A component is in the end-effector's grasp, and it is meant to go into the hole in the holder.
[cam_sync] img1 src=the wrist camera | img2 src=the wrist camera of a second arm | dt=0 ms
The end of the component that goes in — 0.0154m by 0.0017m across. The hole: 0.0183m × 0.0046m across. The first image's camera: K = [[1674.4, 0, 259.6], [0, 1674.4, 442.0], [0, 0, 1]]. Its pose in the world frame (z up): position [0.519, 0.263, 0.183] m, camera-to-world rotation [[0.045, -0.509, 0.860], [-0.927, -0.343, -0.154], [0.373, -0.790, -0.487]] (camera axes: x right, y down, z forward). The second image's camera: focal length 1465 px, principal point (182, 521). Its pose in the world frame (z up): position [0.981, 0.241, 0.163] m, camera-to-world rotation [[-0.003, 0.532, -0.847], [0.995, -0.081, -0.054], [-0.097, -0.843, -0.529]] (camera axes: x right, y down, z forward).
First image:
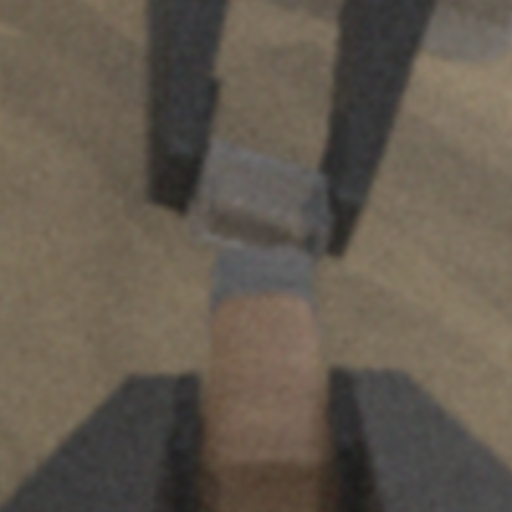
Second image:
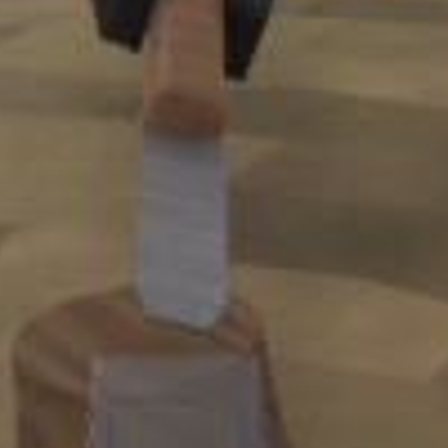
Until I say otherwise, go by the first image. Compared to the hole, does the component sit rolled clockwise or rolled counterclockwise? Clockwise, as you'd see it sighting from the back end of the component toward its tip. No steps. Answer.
counterclockwise

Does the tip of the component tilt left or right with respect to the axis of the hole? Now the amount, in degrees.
0 deg

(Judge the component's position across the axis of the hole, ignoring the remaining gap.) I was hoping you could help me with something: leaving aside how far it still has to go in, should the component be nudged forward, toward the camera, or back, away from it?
back

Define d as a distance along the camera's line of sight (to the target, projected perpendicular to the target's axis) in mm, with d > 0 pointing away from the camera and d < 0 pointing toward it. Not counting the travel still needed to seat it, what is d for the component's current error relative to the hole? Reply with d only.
-1.9

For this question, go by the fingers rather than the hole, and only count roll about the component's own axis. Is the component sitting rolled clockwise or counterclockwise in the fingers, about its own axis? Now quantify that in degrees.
0 deg

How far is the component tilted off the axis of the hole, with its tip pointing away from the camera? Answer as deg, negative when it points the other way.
6
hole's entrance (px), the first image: (259, 236)
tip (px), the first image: (261, 249)
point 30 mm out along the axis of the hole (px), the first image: (259, 293)
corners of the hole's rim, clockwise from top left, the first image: (213, 210), (312, 239), (305, 263), (206, 234)
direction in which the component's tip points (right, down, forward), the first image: [0.00, -0.32, 0.95]
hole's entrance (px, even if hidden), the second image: (176, 384)
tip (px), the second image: (177, 324)
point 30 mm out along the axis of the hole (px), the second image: (175, 280)
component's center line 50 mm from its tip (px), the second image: (182, 151)
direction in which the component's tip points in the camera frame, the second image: [-0.01, 0.70, -0.71]
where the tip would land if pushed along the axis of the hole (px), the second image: (177, 373)
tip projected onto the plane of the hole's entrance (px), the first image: (261, 226)

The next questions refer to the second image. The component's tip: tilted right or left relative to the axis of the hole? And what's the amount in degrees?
left, 1 deg

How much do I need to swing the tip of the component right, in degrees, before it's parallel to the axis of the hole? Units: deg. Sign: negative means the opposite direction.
1
